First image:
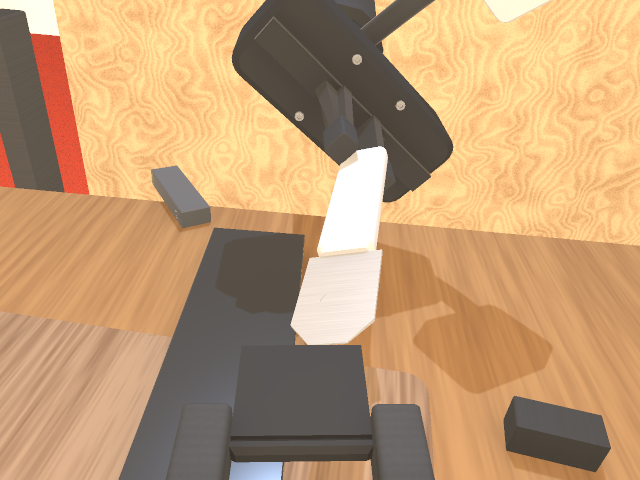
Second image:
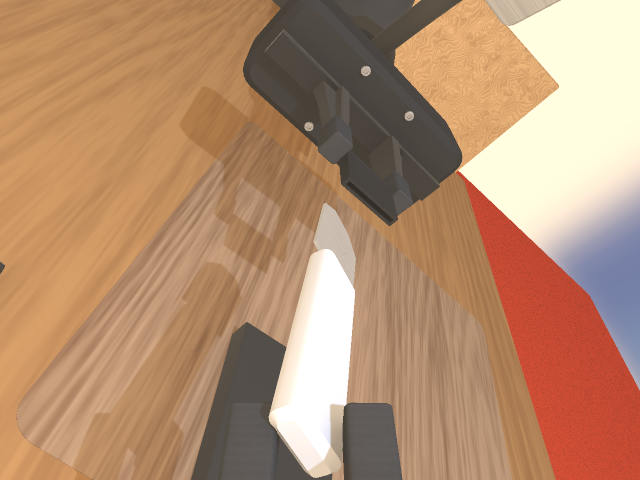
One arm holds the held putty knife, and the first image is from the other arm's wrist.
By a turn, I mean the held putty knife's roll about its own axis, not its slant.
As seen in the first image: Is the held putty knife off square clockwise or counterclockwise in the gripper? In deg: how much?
clockwise, 28 degrees
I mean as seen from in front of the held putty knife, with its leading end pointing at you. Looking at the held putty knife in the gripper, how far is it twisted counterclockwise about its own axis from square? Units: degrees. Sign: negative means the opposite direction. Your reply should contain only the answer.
-28
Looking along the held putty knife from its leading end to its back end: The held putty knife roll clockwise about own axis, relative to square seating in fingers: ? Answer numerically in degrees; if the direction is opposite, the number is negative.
28
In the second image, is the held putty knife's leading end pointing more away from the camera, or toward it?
away
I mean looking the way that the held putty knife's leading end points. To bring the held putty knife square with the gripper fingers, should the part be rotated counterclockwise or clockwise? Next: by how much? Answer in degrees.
clockwise, 28 degrees
